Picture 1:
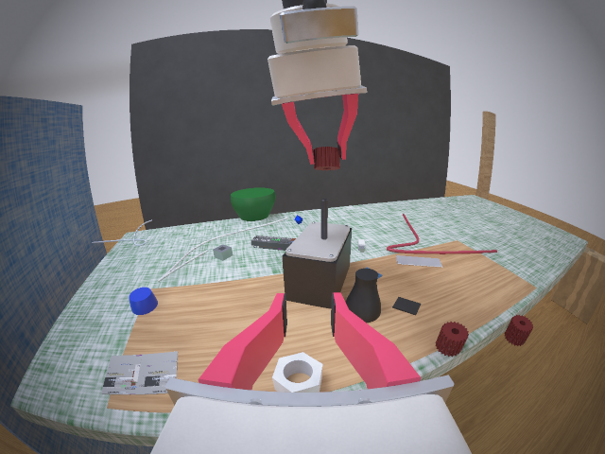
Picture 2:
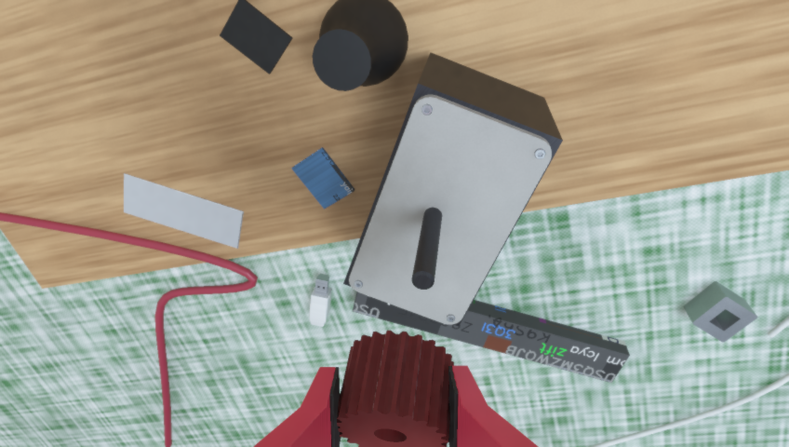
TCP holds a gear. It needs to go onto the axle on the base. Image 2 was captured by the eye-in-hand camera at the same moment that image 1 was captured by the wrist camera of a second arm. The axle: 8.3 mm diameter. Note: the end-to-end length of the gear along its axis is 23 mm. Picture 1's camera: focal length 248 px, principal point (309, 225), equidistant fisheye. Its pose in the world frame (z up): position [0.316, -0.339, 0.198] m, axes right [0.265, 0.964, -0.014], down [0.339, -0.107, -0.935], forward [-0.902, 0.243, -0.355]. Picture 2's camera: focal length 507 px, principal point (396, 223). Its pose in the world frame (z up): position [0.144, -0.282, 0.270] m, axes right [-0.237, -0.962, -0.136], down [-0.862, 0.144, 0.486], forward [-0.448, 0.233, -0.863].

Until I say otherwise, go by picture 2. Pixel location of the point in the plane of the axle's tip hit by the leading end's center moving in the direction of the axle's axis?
(414, 284)

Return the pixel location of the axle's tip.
(422, 282)

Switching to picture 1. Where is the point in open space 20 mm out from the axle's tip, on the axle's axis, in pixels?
(324, 183)

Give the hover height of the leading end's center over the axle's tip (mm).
37.4

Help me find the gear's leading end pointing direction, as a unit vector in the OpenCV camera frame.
[0.01, 1.00, 0.06]

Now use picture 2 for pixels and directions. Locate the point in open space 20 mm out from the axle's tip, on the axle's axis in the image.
(417, 318)

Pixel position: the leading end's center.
(401, 358)

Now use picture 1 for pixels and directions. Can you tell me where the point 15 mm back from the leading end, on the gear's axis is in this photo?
(326, 156)

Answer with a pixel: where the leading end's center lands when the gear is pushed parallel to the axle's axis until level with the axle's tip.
(326, 199)

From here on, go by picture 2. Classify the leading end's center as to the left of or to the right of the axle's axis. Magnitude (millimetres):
2.7 mm left

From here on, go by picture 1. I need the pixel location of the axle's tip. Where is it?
(324, 199)

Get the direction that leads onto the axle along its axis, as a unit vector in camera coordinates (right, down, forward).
[0.01, 0.93, 0.36]

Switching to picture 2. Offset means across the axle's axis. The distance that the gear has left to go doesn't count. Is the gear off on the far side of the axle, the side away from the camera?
Yes

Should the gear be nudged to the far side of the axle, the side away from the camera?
No

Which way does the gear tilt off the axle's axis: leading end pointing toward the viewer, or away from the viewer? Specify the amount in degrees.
17 deg toward

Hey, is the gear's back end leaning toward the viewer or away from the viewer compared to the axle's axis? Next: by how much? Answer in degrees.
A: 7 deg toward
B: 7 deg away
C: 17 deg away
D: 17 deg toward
C

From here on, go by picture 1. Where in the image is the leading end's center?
(326, 168)

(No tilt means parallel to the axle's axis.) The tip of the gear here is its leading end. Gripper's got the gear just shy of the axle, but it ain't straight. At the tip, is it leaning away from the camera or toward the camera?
Toward

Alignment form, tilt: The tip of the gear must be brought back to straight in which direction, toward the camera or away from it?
The tip must be brought back 17° away from the camera.
